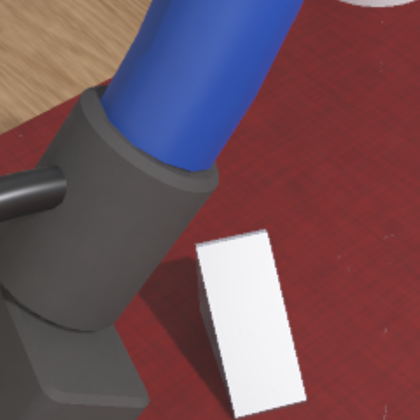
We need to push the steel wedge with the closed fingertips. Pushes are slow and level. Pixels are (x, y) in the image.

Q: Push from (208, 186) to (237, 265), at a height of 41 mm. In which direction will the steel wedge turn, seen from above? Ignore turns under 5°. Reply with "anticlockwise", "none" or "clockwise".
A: none

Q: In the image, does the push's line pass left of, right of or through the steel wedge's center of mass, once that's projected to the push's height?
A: Through it
